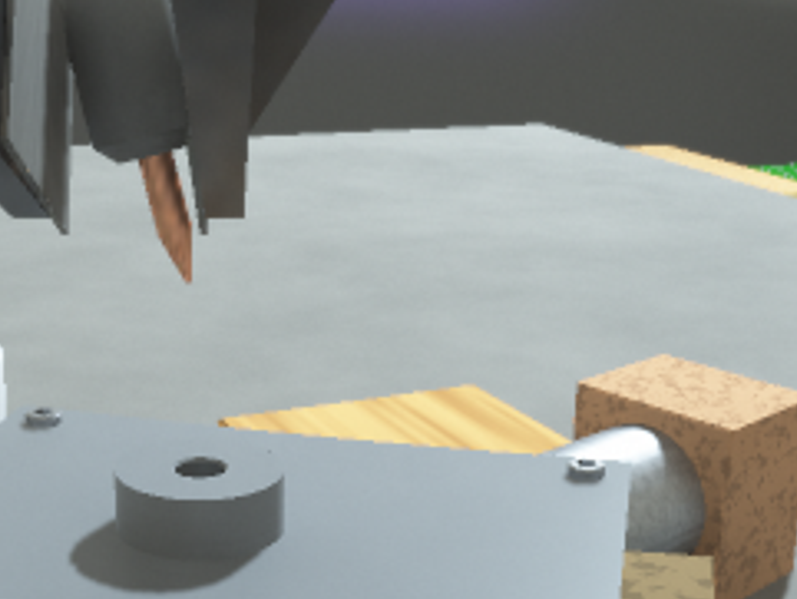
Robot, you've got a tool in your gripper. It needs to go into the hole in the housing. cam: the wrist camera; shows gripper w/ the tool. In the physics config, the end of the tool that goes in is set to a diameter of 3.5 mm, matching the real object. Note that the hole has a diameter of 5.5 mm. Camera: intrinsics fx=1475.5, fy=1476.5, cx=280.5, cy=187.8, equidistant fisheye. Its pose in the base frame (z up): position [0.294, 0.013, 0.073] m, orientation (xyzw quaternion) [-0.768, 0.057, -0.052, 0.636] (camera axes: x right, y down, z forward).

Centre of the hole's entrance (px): [199, 467]
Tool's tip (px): [188, 282]
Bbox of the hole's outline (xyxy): [174, 458, 224, 476]
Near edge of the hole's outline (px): [199, 476]
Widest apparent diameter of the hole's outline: 50 px
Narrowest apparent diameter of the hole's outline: 18 px
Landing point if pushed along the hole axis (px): [190, 500]
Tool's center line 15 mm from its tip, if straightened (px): [187, 132]
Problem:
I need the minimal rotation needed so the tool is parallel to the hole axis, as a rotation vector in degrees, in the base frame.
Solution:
[8, 14, 0]
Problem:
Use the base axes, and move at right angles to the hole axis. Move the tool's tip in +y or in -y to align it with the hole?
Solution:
+y
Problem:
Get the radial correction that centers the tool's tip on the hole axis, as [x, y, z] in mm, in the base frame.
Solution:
[1.9, 9.2, 0.0]
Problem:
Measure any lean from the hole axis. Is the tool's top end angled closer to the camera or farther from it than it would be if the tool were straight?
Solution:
It's angled farther from the camera.
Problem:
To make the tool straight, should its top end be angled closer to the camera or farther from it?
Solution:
It should be angled closer to the camera.
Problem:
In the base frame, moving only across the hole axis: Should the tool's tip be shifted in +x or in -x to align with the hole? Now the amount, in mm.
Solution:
1.9 mm +x
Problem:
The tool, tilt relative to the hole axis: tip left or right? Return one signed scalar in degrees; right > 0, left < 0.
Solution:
14
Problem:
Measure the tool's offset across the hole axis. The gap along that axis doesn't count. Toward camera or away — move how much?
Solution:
9.4 mm away from the camera.
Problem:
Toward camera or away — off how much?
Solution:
9.4 mm toward the camera.
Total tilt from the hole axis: 16°
